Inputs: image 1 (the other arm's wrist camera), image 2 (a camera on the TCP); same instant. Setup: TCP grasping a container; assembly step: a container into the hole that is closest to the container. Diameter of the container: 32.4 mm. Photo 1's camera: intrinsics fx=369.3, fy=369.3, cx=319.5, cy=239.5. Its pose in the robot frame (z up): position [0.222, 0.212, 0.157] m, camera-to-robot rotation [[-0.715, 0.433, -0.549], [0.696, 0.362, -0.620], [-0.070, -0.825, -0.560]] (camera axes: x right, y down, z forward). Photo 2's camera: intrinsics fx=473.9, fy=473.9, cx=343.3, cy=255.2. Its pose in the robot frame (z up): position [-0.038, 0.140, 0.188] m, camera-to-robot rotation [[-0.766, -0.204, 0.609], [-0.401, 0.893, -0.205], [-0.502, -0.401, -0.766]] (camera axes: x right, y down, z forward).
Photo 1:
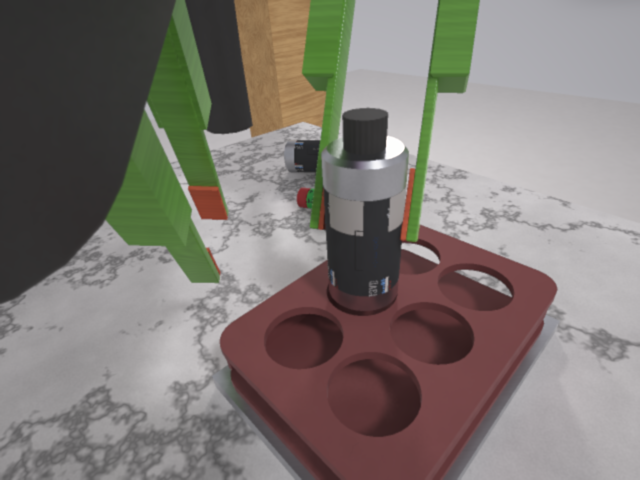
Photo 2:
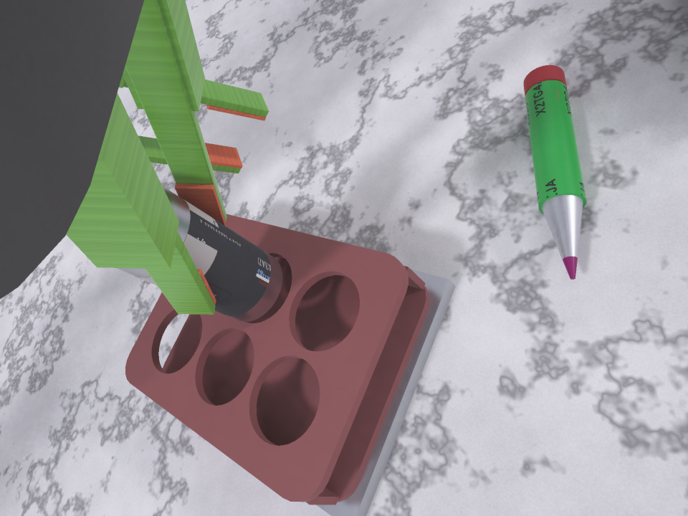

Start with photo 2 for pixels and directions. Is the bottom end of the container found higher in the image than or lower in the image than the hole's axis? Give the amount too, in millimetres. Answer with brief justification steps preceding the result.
Leading end at (256, 288), hole at (261, 287)
Gap along the axis ≈ 1.8 mm
Pushed straight in, it lands at (258, 289)
Its miss has a component of 3.6 px toward the bottom of the picture
Scale that way ≈ 2.21 px/mm
Offset = 3.6 / 2.21 = 1.6 mm
Answer: 1.6 mm lower
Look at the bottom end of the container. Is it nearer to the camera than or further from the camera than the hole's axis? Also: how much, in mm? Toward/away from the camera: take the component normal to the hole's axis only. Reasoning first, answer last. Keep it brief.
Photo 2: leading end at (256, 288), hole at (261, 287)
Photo 1: leading end at (363, 289), hole at (361, 290)
Let g be the gap along the axis, d the offset away from photo 2's camera, and s the offset downward in photo 2
s ≈ 1.6 mm
In photo 2 it looks 1.7 mm out along the axis: 0.72 g + 0.69 d = 1.7
In photo 1 it looks 0.3 mm out along the axis: 0.74 g - 0.46 d - 0.49 s = 0.3
Solving: g = 1.8 mm, d = 0.6 mm
Answer: 0.6 mm further
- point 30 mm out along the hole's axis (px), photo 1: (361, 238)
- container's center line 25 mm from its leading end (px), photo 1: (363, 246)
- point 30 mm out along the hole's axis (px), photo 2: (214, 261)
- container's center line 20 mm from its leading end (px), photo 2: (225, 272)
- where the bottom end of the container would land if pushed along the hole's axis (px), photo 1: (363, 292)
